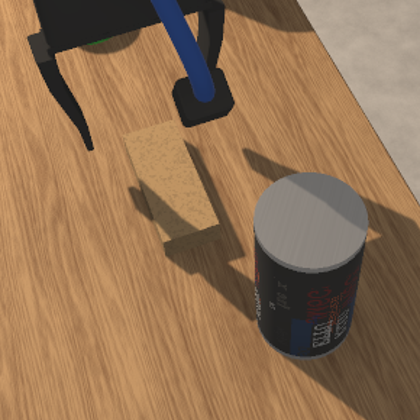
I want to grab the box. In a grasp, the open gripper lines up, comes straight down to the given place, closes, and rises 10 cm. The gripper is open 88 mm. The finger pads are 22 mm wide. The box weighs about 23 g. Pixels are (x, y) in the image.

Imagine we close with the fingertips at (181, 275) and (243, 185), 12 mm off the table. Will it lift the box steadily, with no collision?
No.
